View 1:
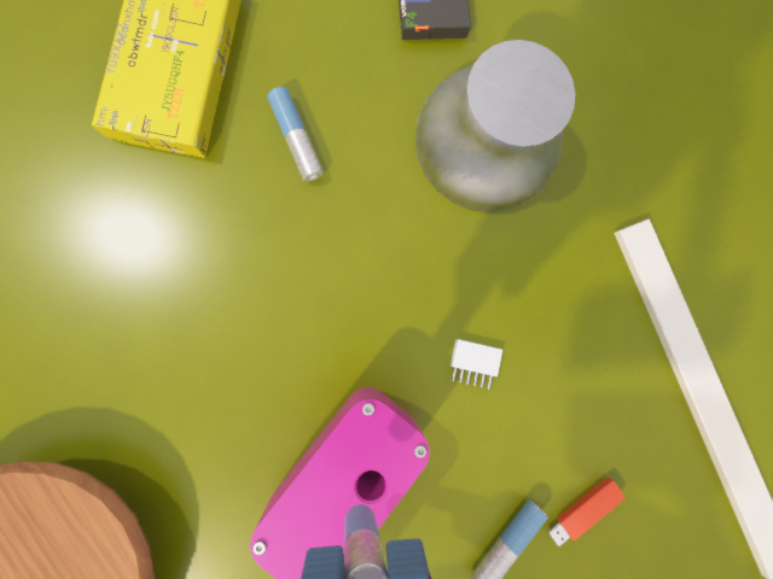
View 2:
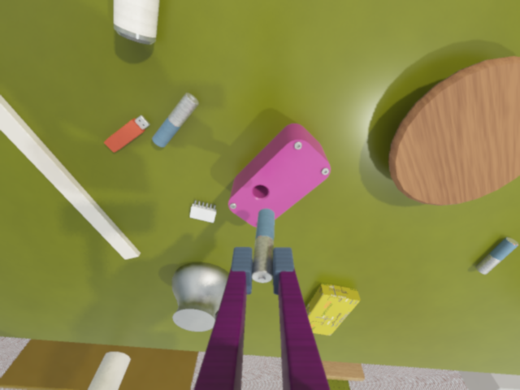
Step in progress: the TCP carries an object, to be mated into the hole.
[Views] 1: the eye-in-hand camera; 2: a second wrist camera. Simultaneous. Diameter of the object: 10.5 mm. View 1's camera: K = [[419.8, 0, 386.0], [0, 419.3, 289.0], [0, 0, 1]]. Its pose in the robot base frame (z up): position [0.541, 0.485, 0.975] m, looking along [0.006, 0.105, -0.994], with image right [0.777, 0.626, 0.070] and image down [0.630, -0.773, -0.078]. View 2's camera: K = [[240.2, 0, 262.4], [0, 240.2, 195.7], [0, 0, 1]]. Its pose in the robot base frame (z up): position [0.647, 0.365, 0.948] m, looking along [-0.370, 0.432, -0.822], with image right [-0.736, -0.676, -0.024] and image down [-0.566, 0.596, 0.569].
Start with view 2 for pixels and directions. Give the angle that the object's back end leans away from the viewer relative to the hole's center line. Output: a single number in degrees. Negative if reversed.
+6
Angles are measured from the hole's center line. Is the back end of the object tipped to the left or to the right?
left
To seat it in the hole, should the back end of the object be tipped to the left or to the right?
right
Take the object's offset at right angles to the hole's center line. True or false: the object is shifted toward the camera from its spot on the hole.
True
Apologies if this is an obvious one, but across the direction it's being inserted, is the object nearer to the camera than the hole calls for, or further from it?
nearer
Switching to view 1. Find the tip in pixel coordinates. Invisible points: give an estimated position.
[359, 521]
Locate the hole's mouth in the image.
[371, 486]
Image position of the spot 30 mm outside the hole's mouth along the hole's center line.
[374, 522]
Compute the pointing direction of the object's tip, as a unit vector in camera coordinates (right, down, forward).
[-0.10, 0.18, 0.98]
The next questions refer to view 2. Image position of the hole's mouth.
[260, 192]
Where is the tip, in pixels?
[266, 214]
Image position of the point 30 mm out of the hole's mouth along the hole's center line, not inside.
[258, 219]
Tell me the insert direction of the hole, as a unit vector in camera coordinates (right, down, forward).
[0.02, -0.57, 0.82]
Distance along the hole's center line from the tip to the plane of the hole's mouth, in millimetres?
25.7 mm
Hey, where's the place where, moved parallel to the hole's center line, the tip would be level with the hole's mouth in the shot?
[266, 191]
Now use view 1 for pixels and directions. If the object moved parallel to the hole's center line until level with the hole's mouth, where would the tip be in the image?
[359, 490]
